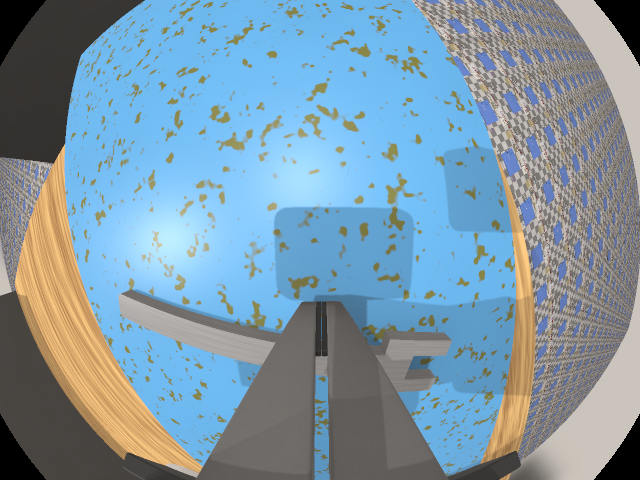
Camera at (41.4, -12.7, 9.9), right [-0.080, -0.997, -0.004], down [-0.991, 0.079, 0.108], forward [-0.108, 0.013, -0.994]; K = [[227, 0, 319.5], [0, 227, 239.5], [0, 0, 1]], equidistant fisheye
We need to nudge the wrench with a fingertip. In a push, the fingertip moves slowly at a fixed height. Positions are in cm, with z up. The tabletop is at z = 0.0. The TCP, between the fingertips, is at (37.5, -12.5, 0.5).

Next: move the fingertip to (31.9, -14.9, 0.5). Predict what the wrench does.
It slides, and turns clockwise by about 20° (seen from above).
